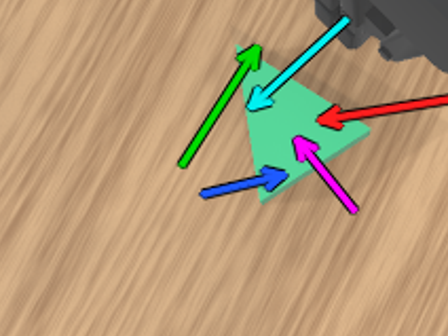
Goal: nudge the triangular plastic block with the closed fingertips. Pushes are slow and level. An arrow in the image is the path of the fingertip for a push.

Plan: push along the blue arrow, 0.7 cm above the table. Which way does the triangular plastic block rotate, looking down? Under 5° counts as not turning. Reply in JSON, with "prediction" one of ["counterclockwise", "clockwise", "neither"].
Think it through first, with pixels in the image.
The push goes from (203, 194) to (282, 175).
In the image, it goes mostly right.
The center of mass is at (289, 127).
The push's line passes below the center of mass.
Pushing right, below the center of mass, turns it counterclockwise.
Answer: {"prediction": "counterclockwise"}
